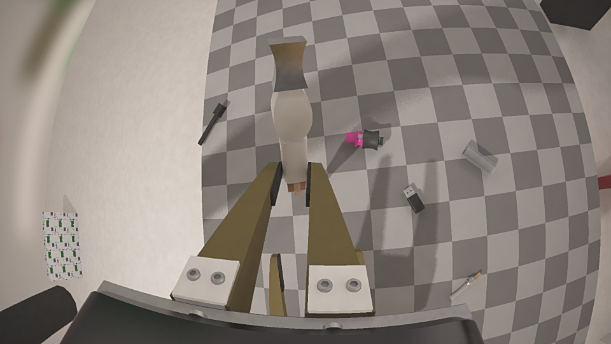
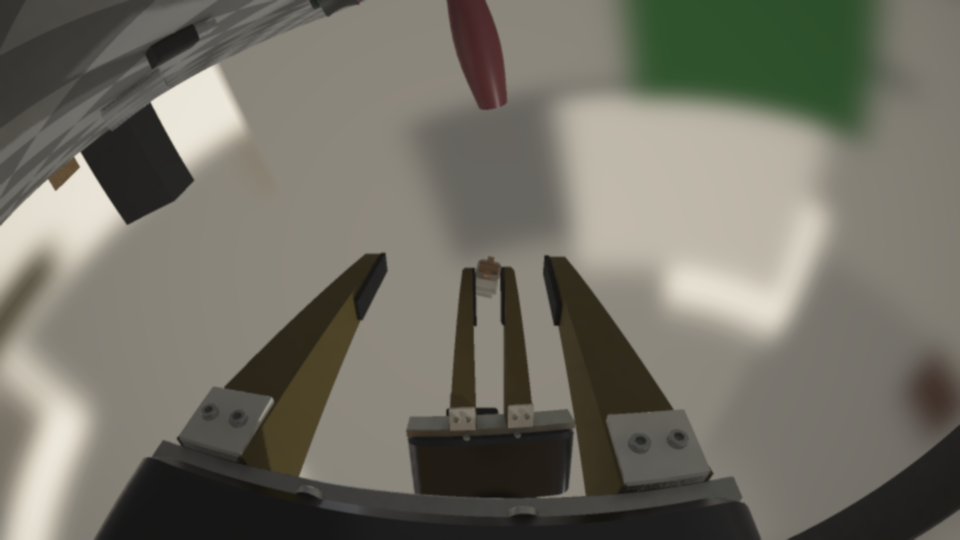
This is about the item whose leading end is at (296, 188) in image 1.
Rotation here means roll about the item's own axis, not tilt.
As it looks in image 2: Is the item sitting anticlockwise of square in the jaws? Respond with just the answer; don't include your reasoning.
no
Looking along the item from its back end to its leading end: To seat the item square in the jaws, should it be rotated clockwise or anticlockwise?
clockwise
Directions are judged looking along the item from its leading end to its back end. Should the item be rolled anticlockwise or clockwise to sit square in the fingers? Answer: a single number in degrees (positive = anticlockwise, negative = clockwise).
13.7
